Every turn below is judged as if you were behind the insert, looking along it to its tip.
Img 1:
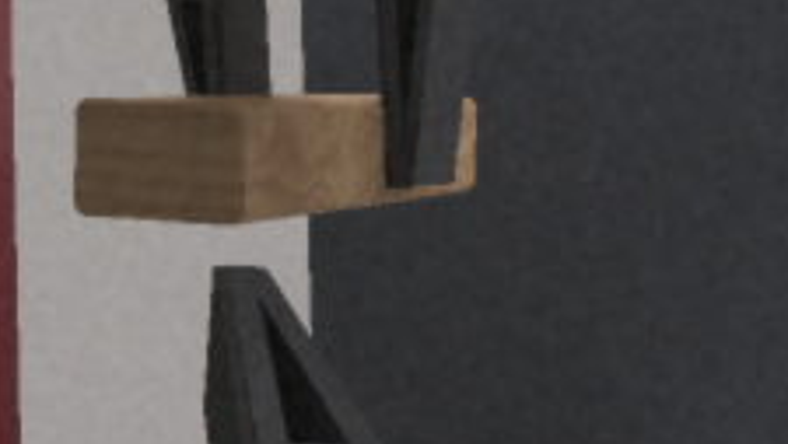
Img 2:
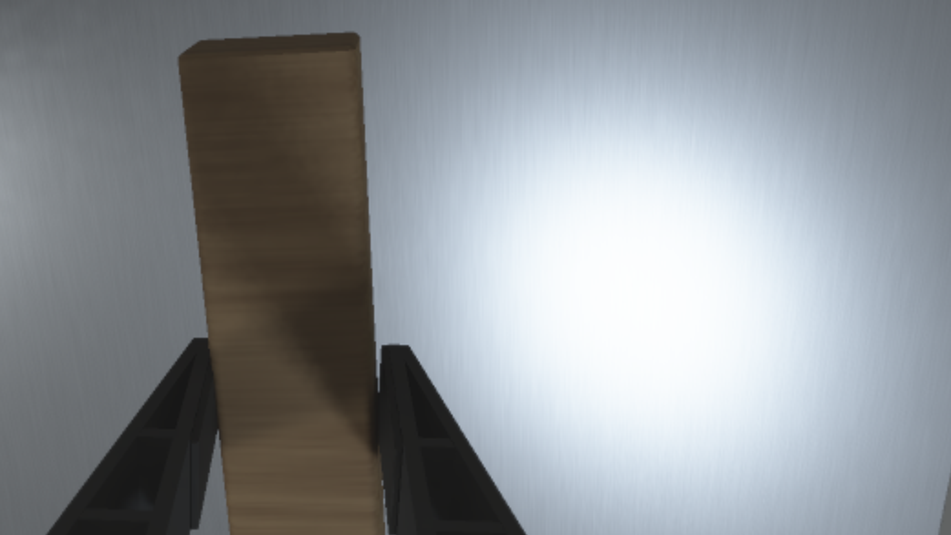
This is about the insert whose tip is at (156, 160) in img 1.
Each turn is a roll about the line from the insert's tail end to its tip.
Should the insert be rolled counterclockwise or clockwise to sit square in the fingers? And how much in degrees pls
5 degrees clockwise
